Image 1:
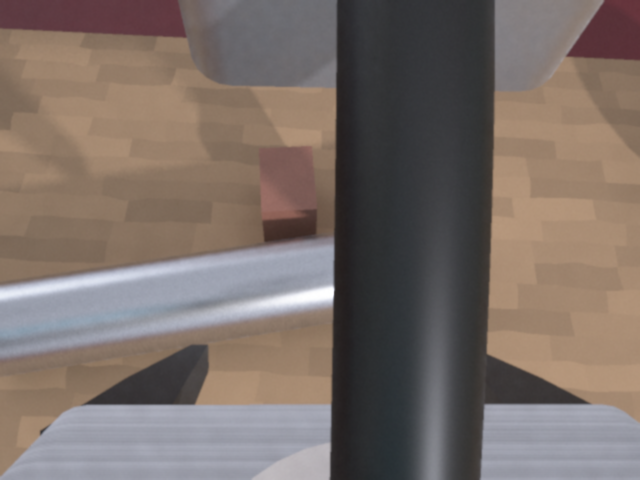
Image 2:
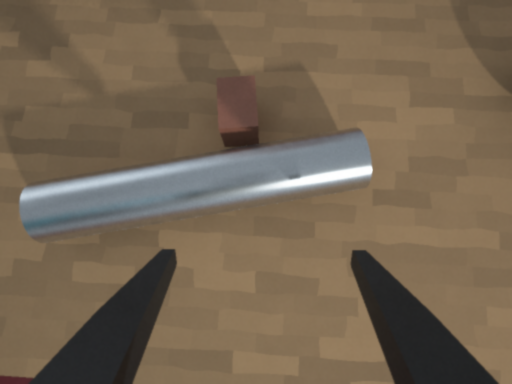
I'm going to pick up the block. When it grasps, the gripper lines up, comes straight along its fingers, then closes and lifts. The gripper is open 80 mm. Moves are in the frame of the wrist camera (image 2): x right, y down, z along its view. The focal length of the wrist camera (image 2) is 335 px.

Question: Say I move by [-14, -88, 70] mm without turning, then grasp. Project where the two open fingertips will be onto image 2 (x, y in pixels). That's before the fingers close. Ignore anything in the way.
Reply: [179, 104] and [299, 103]

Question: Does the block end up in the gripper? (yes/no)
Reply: yes

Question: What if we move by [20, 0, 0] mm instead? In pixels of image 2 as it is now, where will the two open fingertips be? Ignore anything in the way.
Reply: [219, 256] and [394, 257]

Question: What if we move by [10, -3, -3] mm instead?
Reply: [196, 250] and [374, 251]
